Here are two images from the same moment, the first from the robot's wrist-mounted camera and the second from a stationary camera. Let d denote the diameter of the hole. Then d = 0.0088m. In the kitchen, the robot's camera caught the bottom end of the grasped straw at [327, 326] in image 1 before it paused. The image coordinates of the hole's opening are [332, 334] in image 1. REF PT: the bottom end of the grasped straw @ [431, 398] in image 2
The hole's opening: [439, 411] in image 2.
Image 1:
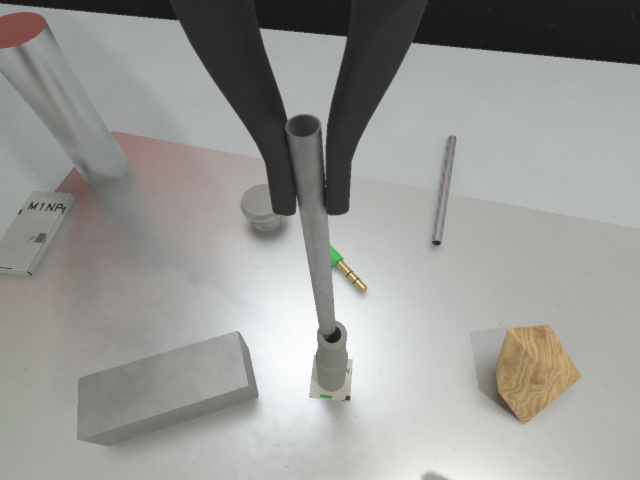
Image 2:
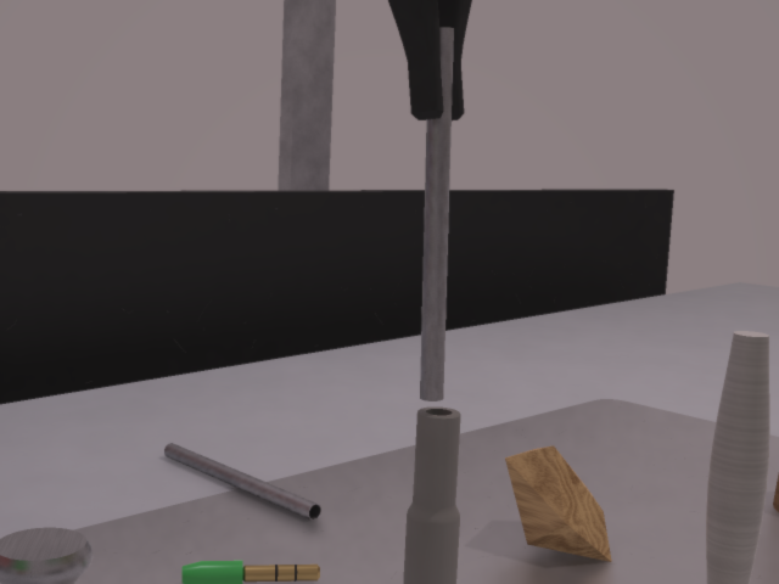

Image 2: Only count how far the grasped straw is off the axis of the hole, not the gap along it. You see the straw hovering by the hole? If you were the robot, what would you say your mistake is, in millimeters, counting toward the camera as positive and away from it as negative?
+1 mm
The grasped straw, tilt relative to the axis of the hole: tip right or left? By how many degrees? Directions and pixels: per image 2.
Right, 1 deg
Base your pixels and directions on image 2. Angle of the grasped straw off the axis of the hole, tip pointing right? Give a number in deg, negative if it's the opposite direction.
1
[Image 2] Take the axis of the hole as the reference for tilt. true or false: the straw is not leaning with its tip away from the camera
false
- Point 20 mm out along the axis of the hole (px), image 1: [332, 318]
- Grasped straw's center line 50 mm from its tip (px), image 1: [321, 276]
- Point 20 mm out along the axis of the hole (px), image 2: [442, 353]
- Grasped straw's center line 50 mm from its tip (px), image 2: [435, 248]
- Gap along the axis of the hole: 5 mm
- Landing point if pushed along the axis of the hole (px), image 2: [430, 412]
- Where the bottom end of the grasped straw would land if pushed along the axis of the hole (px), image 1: [327, 330]
